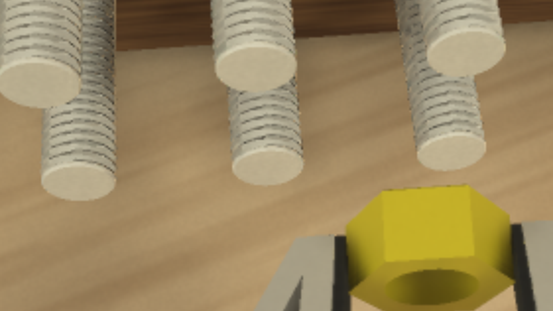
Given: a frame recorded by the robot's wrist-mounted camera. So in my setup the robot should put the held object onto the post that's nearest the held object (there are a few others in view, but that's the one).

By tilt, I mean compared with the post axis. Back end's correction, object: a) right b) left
a

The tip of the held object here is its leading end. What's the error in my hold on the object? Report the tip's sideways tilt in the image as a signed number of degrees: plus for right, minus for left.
4°

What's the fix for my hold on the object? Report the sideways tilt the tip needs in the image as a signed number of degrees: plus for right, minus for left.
-4°

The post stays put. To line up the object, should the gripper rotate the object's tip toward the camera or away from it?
Rotate the tip 2° away from the camera.

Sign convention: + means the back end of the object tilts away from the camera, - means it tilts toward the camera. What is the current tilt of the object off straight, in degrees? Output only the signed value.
+2

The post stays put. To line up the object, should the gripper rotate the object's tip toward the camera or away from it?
Rotate the tip 2° away from the camera.

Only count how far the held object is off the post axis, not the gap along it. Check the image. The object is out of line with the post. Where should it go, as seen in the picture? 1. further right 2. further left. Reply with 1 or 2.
1

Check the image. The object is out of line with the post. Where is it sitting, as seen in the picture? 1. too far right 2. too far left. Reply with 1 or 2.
2
